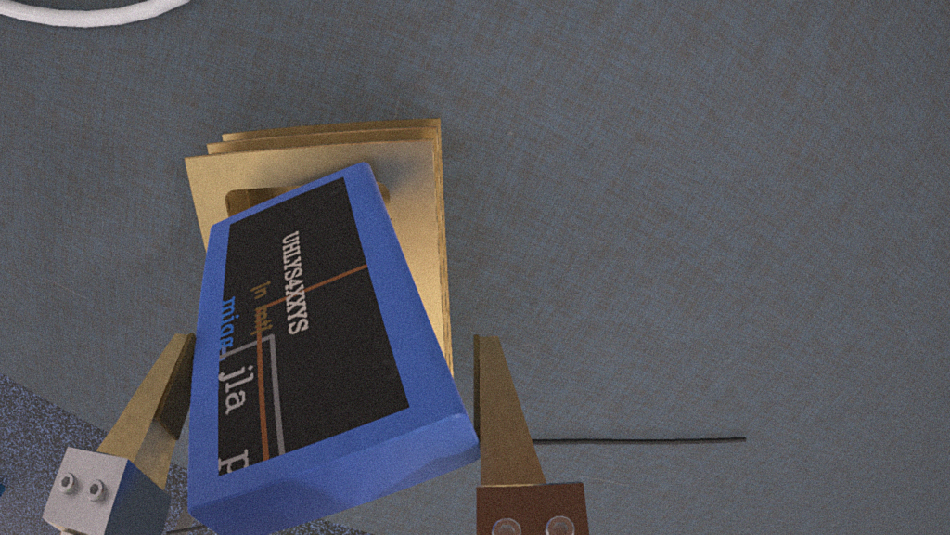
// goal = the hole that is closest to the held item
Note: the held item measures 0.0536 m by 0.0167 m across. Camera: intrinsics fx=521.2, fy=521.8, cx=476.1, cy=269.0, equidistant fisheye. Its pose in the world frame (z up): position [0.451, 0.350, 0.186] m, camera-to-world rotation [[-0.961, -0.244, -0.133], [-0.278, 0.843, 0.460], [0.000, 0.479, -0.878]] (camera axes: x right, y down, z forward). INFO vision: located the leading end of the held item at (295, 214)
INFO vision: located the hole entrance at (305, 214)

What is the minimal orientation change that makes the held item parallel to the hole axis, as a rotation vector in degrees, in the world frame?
[4, 21, 0]
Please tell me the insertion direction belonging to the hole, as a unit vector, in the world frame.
[0.00, 0.00, -1.00]
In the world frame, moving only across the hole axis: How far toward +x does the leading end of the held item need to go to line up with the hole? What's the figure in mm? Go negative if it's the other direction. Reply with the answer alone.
-1.0
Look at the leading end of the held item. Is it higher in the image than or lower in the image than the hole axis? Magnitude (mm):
Higher, 4.0 mm
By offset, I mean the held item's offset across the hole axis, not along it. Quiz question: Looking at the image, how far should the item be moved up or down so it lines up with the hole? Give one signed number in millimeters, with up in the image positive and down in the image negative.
-4.0 mm
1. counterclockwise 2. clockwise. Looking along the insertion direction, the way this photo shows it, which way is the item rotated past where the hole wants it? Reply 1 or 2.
1
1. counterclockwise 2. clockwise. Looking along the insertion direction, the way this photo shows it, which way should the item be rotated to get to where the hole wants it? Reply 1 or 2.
2
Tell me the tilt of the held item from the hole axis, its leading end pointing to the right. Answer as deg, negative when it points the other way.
-19.0
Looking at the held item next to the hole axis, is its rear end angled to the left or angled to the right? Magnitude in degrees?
Right, 19.0 degrees
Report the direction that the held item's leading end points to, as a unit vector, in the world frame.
[0.36, -0.06, -0.93]
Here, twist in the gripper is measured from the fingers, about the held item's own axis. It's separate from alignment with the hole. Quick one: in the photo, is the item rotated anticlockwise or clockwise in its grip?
It's rotated anticlockwise in its grip.
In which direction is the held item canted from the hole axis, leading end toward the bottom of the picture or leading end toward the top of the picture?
Up
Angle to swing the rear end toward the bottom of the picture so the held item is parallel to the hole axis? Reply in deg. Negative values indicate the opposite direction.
-9.0
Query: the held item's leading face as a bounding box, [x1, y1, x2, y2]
[209, 160, 382, 264]
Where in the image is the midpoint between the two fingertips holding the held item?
(326, 347)
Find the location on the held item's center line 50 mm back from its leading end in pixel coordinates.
(306, 322)
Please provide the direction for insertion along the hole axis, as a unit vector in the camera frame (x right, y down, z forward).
[0.00, -0.48, 0.88]
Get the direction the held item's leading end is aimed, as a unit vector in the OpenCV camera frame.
[-0.33, -0.58, 0.74]
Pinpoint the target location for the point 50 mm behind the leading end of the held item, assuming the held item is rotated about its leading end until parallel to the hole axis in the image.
(231, 300)
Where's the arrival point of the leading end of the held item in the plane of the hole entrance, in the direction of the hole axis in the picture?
(304, 203)
